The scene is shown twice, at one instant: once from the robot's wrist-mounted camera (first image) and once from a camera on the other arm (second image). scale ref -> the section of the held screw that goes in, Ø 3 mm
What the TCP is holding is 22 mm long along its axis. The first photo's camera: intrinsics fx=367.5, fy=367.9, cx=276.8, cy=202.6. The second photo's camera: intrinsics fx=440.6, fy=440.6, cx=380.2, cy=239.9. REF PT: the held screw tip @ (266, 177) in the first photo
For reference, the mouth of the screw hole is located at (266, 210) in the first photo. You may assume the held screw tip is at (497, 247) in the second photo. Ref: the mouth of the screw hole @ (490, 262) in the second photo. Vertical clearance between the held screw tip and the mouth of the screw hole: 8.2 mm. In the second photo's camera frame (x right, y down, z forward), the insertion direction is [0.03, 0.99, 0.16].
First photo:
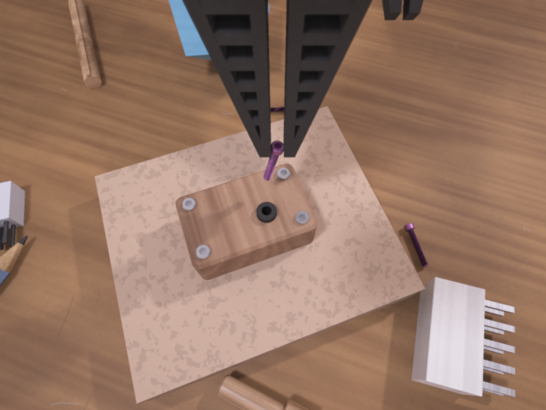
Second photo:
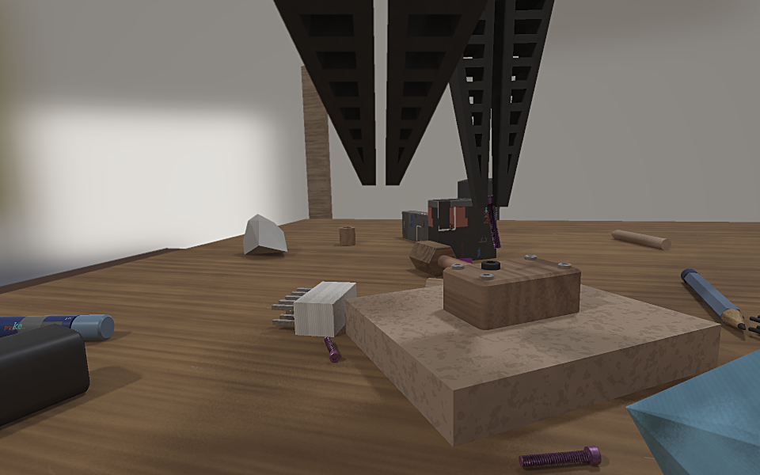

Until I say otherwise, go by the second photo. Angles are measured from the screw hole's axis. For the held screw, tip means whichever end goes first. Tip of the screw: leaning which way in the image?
Right

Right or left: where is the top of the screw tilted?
left

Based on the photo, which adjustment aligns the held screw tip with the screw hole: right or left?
left

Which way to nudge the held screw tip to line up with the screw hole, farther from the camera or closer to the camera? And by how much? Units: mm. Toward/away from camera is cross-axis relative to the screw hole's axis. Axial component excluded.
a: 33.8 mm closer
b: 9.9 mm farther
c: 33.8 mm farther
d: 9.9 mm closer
b

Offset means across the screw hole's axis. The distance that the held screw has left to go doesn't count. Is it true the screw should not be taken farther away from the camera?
No

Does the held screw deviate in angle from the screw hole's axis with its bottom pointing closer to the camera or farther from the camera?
farther
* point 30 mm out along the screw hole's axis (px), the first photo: (264, 172)
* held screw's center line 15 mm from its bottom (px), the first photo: (274, 156)
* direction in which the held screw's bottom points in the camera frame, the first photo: [-0.20, 0.43, 0.88]
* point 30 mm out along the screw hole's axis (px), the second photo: (491, 193)
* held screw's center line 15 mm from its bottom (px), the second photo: (491, 212)
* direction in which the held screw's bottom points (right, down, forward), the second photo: [0.22, 0.96, 0.18]
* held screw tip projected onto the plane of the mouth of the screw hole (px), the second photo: (497, 267)
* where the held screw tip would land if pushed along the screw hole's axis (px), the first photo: (267, 187)

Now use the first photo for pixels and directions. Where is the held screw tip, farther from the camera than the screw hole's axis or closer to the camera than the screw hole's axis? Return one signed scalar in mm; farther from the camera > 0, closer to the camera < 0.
10.2

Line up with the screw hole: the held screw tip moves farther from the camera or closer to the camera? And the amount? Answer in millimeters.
10.2 mm closer
